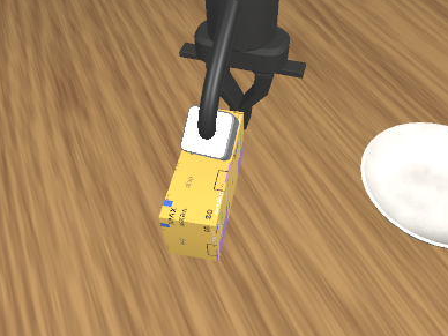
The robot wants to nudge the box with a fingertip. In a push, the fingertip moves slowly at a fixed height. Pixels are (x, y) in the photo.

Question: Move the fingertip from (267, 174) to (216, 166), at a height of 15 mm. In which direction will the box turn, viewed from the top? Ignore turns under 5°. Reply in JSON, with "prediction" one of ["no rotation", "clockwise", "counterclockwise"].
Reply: {"prediction": "counterclockwise"}
